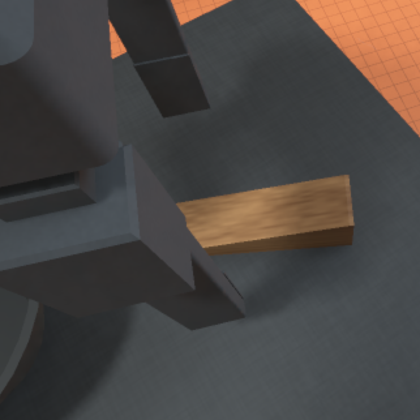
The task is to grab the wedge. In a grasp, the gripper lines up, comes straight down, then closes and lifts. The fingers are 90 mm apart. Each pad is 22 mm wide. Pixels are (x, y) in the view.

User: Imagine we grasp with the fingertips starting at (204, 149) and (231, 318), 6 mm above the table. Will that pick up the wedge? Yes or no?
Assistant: Yes
